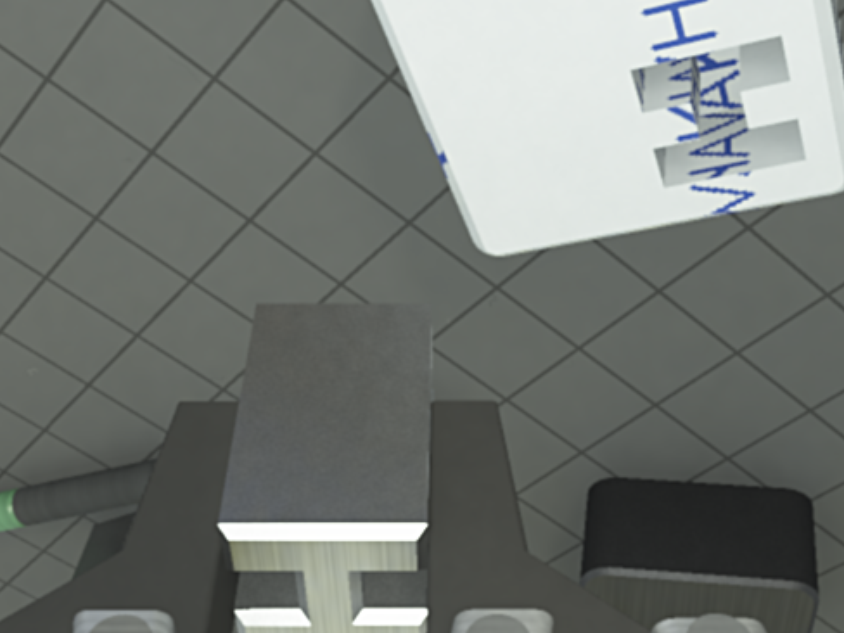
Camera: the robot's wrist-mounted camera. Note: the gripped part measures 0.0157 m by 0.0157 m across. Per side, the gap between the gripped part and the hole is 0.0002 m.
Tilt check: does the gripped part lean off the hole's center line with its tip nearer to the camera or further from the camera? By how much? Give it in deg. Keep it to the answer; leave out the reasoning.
further, 3°

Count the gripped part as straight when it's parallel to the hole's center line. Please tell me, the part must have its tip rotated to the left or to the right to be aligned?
To the right.

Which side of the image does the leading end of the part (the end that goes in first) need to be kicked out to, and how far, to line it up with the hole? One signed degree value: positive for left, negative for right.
-8°

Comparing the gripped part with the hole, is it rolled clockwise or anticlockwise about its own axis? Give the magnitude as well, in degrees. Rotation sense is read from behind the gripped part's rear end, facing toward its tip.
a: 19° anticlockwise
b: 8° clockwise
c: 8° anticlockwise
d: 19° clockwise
d

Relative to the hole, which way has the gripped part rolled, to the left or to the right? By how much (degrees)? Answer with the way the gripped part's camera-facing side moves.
right, 19°

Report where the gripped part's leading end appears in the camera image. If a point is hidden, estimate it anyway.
(349, 363)

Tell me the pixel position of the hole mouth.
(719, 115)

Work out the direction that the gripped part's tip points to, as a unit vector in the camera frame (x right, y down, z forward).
[0.00, -0.69, 0.73]

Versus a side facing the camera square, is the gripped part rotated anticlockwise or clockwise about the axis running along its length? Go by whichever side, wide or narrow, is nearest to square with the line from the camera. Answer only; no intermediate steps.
anticlockwise

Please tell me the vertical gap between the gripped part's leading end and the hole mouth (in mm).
38.5 mm

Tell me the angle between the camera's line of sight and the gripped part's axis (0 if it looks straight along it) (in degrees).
42°

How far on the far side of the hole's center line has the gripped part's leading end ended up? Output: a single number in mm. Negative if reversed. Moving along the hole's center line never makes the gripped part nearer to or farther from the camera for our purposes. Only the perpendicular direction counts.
6.6

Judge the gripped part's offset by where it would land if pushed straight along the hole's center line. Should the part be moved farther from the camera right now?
No

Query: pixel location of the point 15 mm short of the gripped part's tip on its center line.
(339, 479)

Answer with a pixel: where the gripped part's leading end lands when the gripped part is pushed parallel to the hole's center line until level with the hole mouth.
(413, 128)

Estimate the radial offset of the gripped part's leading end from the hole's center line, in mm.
34.2 mm
